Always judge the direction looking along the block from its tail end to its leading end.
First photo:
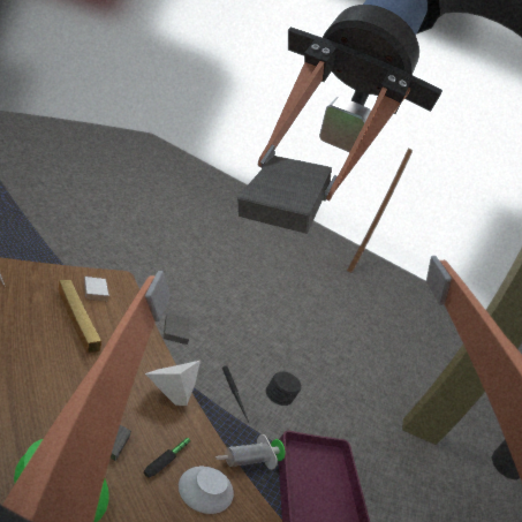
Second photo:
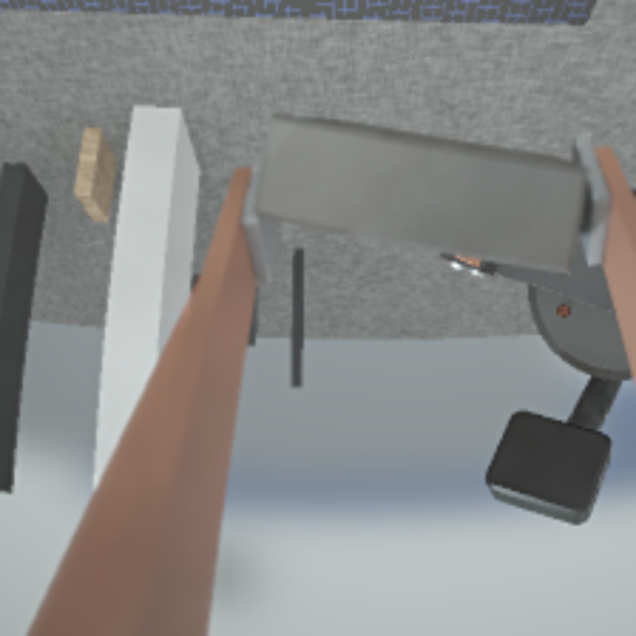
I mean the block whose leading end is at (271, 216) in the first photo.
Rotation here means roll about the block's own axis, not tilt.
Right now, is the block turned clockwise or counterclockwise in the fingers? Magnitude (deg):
Clockwise, 13°
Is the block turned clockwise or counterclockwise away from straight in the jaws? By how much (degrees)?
Clockwise, 13°
